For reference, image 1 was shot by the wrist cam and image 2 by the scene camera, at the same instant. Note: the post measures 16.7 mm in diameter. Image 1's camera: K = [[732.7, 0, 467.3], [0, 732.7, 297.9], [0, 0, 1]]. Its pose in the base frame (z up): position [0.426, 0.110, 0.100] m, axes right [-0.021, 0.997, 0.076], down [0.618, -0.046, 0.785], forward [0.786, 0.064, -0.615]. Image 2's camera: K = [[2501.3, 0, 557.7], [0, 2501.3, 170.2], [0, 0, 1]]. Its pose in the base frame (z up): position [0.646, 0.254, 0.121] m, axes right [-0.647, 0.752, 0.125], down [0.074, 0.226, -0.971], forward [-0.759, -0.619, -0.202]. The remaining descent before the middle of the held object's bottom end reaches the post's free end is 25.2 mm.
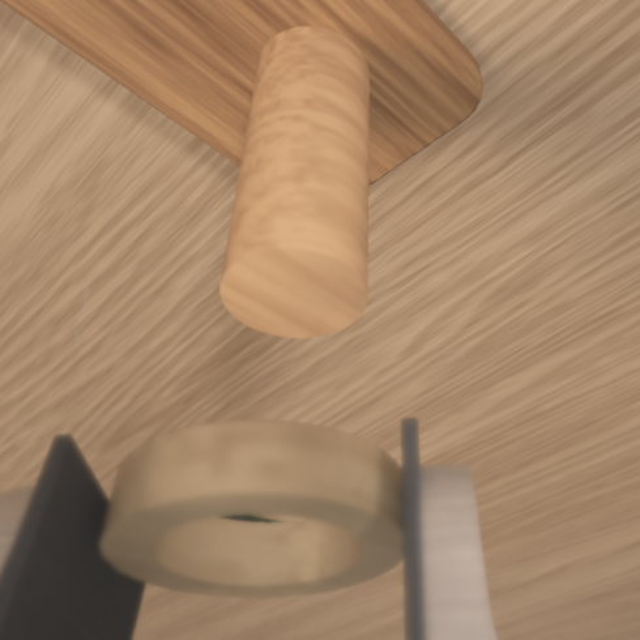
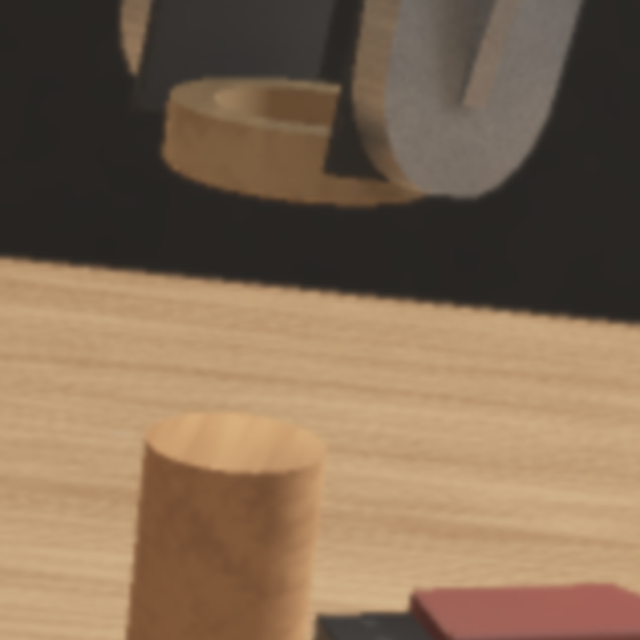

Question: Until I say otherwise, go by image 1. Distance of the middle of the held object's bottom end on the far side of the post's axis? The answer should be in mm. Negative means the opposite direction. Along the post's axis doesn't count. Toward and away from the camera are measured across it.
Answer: -4
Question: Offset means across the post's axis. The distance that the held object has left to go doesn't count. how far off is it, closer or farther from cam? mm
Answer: closer, 4 mm
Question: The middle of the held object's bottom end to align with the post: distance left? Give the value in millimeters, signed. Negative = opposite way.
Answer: -1
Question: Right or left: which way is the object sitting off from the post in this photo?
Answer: left
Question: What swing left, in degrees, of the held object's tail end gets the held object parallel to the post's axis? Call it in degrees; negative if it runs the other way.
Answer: 0
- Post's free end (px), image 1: [295, 296]
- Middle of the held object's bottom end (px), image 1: [267, 486]
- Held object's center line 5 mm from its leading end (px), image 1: [262, 541]
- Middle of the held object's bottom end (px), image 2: [301, 170]
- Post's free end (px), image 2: [236, 441]
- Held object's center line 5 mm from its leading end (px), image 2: [306, 117]
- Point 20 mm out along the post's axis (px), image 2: [258, 231]
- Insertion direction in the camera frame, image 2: [-0.13, 0.97, 0.20]
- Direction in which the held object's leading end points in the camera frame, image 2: [-0.13, 0.97, 0.20]
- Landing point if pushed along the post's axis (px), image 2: [272, 434]
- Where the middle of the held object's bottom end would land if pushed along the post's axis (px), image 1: [288, 271]
